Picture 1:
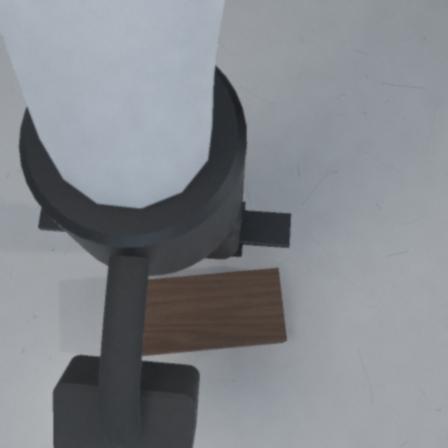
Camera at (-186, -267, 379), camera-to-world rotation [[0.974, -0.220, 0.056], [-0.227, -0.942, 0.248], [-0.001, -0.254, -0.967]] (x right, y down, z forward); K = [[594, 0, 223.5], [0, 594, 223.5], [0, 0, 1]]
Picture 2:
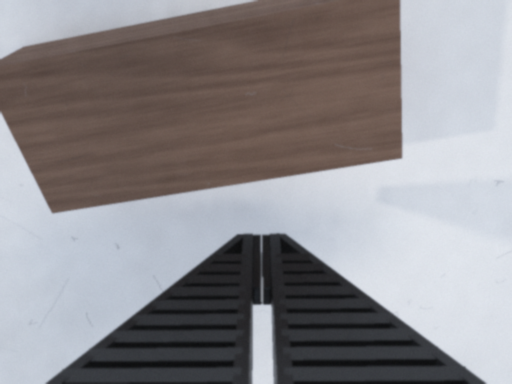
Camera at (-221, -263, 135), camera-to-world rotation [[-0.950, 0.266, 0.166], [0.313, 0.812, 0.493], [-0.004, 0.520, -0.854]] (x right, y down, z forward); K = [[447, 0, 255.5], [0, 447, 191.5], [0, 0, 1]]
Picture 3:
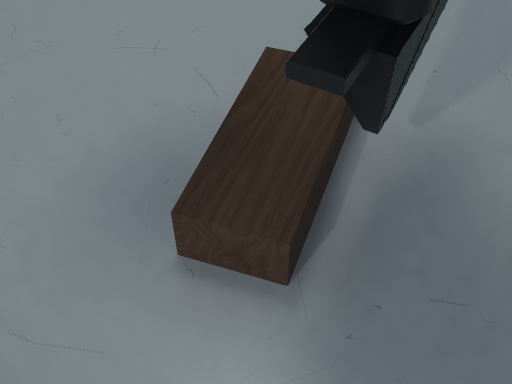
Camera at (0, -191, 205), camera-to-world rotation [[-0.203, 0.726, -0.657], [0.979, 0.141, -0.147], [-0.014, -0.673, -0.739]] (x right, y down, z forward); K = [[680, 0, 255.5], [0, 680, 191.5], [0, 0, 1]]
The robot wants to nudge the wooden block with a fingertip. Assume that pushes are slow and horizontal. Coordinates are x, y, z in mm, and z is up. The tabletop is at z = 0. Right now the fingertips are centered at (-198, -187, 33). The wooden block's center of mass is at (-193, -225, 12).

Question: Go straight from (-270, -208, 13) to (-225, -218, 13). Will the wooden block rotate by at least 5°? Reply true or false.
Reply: false
